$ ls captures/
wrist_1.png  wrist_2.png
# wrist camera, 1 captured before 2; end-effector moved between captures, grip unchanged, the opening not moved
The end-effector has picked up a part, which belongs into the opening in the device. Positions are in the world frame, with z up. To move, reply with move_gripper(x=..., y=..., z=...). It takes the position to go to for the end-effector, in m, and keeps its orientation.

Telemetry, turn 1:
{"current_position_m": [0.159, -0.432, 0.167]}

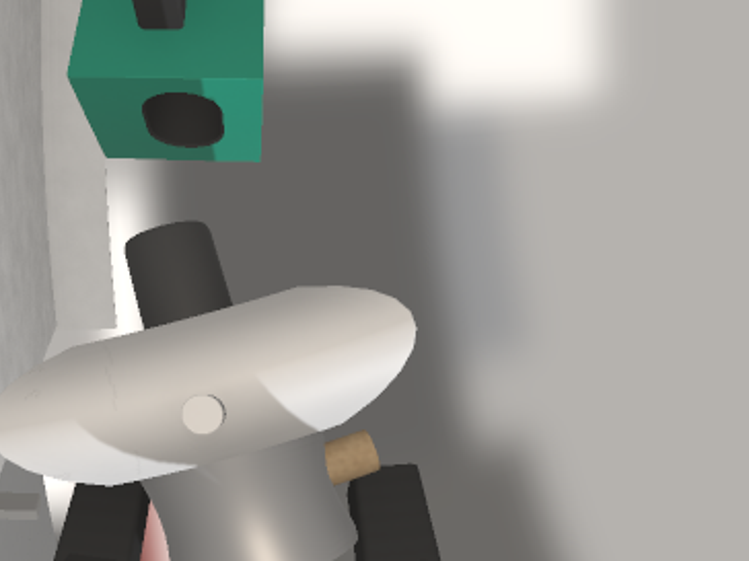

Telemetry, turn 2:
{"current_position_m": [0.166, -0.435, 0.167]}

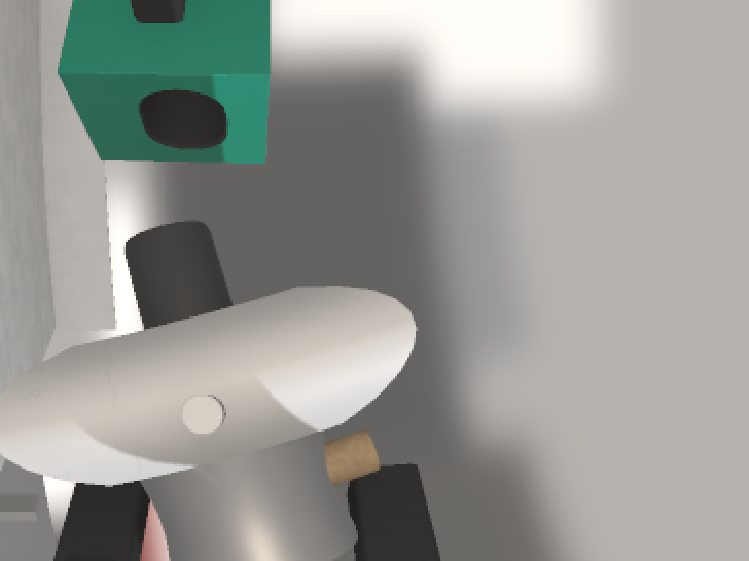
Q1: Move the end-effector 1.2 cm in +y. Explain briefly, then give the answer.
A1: Now at [0.166, -0.435, 0.167]
Move by [0.000, 0.012, 0.000]
x: 0.166 + 0.000 = 0.166
y: -0.435 + 0.012 = -0.423
z: 0.167 + 0.000 = 0.167
=> move_gripper(x=0.166, y=-0.423, z=0.167)
